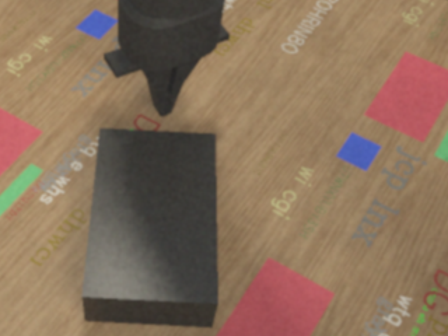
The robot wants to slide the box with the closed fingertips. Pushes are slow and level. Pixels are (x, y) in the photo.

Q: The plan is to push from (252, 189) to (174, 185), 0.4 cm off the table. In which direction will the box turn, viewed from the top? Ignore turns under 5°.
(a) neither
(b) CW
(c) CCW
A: c
